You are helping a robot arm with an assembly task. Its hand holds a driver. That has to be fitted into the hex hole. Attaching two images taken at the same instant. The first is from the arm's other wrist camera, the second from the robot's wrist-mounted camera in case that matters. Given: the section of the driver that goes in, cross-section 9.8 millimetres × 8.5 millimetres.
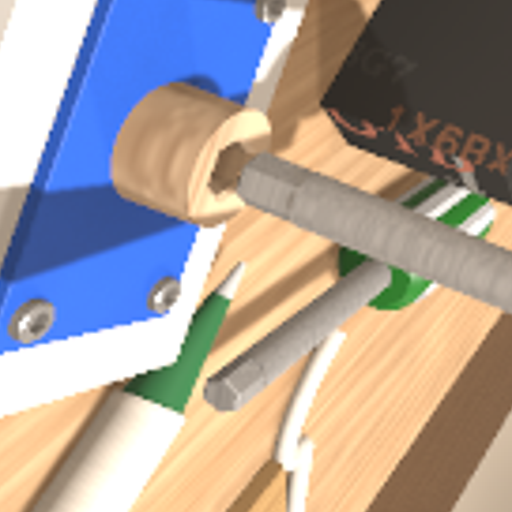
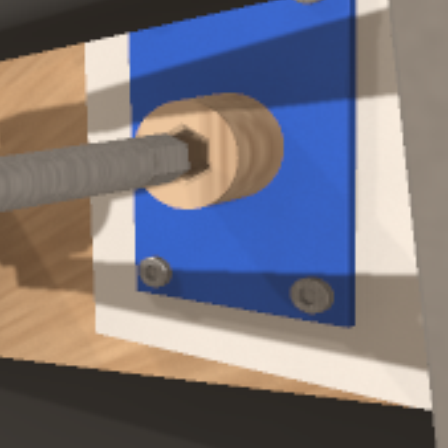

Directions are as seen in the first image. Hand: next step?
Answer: Turn the driver 6° clockwise, as seen from its back end. Then guide it straight in.
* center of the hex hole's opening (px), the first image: (231, 169)
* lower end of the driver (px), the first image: (251, 176)
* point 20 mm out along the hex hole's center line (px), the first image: (345, 212)
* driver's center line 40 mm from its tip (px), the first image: (475, 267)
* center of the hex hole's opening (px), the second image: (182, 155)
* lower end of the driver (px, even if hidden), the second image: (169, 157)
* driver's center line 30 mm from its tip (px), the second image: (50, 176)
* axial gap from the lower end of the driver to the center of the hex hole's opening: 3.3 mm
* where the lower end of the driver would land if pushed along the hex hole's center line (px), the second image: (181, 155)
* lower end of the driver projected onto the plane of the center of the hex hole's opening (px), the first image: (232, 169)
